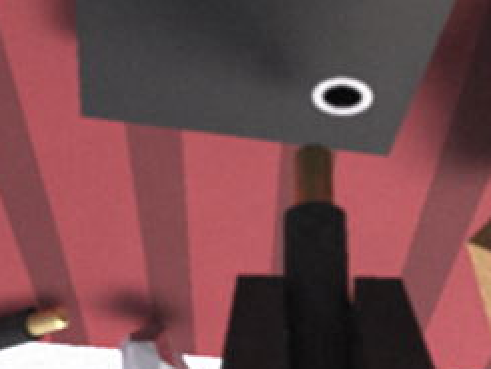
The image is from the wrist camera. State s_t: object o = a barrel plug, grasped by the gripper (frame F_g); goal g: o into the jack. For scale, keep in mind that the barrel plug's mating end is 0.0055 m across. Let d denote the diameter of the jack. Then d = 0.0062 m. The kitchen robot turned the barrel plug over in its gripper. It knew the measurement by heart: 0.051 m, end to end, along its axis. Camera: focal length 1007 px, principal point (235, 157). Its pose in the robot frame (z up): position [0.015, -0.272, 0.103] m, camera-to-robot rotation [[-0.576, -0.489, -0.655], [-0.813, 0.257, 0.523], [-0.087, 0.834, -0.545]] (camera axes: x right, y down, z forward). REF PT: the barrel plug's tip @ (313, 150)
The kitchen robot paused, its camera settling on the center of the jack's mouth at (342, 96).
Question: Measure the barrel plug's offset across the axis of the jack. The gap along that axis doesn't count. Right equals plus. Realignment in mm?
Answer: 3.9 mm
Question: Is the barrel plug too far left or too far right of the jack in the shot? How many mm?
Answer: Left, 3.9 mm
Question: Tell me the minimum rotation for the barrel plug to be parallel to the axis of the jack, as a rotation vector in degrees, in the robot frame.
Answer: [-3, 2, 0]
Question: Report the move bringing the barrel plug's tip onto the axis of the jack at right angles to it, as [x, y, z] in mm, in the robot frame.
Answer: [-1.9, -3.3, 0.0]
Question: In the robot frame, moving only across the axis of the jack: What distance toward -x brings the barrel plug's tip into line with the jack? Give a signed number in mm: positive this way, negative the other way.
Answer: 1.9
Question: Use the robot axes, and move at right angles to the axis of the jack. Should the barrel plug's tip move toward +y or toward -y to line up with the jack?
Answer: -y
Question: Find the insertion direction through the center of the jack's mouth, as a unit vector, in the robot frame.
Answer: [0.00, 0.00, -1.00]
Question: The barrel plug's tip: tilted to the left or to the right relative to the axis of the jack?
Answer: left
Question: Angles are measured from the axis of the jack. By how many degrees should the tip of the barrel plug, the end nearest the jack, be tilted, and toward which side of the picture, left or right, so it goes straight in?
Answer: 4° to the right
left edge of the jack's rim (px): (321, 95)
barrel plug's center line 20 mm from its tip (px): (316, 277)
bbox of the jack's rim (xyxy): [321, 83, 363, 108]
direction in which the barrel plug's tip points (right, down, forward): [0.02, -0.83, 0.56]
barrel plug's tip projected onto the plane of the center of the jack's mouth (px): (316, 95)
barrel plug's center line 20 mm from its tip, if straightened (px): (306, 277)
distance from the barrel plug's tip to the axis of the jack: 3.9 mm
